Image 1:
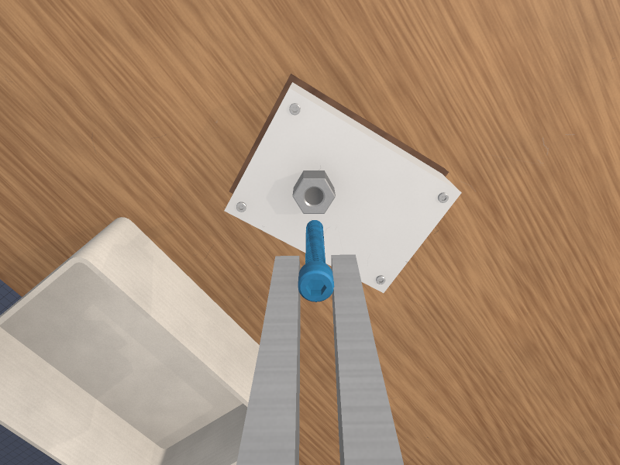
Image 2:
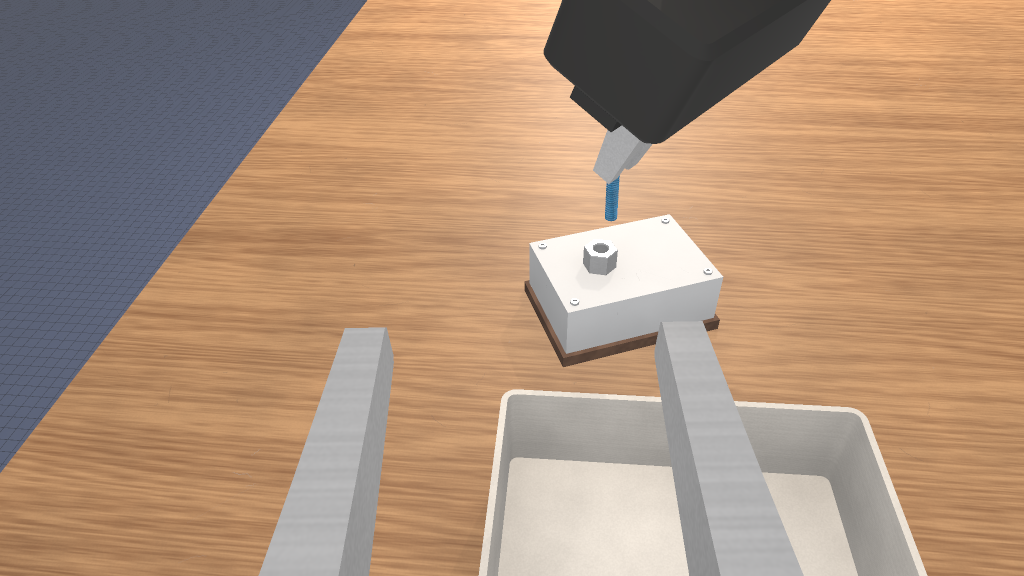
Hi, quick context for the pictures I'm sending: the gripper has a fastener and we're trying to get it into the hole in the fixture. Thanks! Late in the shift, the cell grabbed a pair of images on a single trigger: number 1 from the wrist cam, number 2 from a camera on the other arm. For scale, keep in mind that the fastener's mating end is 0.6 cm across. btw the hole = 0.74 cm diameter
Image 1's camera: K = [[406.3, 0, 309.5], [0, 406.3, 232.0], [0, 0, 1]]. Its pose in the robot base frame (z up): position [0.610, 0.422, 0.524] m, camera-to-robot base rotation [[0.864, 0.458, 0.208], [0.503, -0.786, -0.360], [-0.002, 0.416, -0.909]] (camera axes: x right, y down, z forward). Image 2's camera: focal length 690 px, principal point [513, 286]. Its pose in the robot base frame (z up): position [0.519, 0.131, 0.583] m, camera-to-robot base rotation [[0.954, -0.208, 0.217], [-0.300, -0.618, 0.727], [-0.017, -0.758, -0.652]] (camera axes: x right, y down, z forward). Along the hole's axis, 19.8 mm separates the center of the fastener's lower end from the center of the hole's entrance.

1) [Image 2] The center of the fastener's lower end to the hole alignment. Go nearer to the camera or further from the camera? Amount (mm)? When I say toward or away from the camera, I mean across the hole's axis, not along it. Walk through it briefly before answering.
Image 2: tip at [610, 218], hole at [600, 247]
Image 1: tip at [314, 227], hole at [314, 196]
Let g be the gap along the axis, d the offset away from image 2's camera, and s the offset to the right in image 2
s ≈ 3.5 mm
In image 2 it looks 14.3 mm out along the axis: 0.8 g + 0.61 d = 14.3
In image 1 it looks -0.1 mm across the axis (right is positive): 0.85 d + 0.53 s = -0.1
Solving: g = 19.6 mm, d = -2.3 mm
=> 2.3 mm further
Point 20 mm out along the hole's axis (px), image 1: [314, 216]
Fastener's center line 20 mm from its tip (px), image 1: [315, 252]
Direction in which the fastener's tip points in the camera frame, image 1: [0.00, -0.38, 0.92]
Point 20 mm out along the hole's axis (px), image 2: [603, 214]
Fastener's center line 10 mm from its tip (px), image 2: [611, 200]
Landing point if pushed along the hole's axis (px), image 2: [607, 251]
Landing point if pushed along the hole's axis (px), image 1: [314, 206]
